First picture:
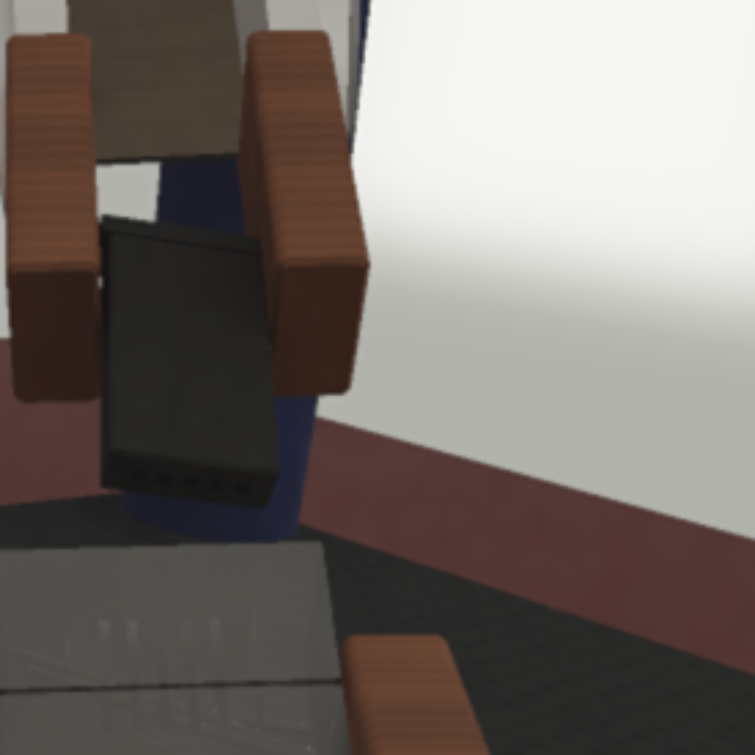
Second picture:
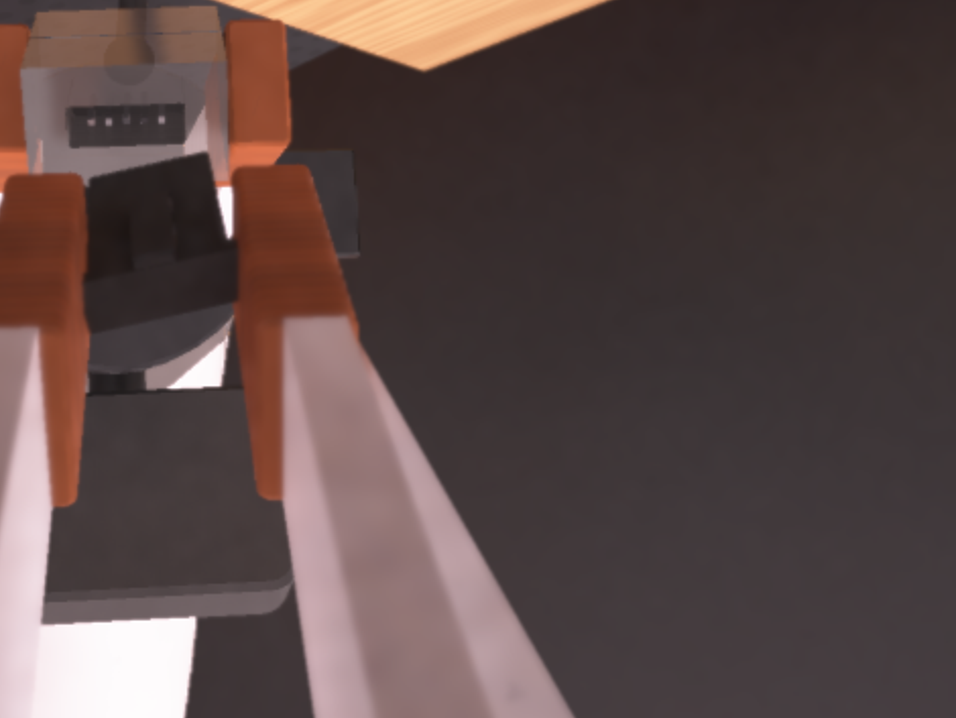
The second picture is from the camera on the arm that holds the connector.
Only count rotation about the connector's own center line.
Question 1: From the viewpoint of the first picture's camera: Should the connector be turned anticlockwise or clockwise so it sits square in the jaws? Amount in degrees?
Anticlockwise, 11°
